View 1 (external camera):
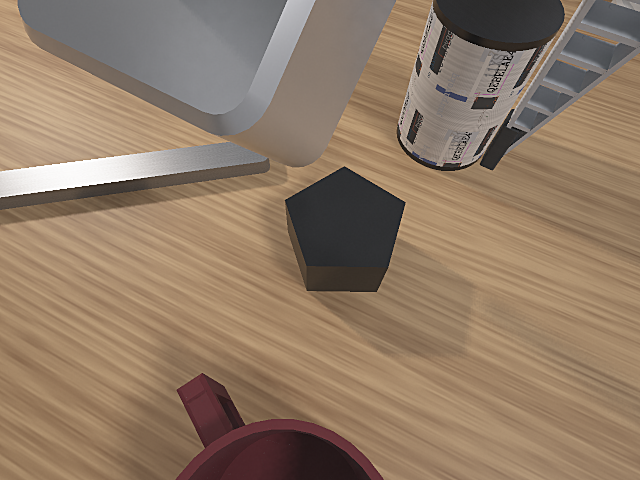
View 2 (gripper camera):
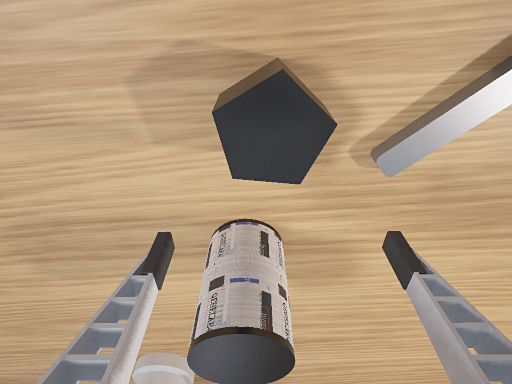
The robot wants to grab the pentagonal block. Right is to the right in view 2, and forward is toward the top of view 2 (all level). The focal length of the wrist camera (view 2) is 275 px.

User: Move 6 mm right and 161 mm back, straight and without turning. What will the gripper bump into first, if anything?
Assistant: The can

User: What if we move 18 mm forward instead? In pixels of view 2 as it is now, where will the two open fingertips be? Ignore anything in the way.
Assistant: (167, 211) and (394, 211)

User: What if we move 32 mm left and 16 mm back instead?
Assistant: (118, 262) and (315, 262)
